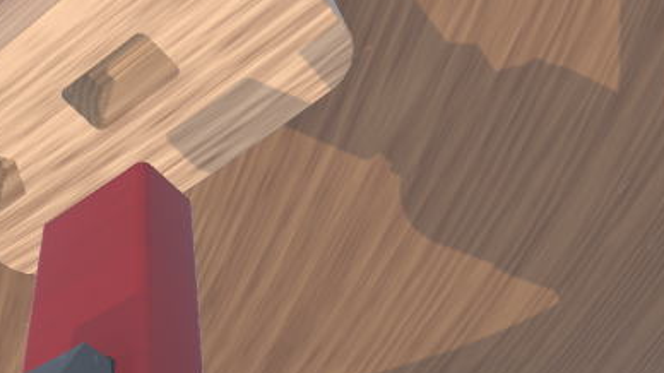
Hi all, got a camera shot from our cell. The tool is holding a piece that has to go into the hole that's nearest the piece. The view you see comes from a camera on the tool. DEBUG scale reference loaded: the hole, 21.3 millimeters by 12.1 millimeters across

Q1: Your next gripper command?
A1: It's lined up and straight, so push it straight in.

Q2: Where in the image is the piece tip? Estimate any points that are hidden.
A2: x=116, y=213

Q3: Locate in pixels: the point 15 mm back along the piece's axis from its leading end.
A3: x=113, y=284

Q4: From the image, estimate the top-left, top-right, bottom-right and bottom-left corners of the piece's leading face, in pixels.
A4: x=48, y=224, x=142, y=161, x=186, y=200, x=92, y=260

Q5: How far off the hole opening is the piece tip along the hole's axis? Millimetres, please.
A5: 38 mm

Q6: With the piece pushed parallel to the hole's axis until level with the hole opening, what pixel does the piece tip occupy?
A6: x=120, y=83

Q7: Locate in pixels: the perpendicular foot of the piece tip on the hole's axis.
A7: x=115, y=213

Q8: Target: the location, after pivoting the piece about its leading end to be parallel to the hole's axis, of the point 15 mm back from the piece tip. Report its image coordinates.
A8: x=114, y=283
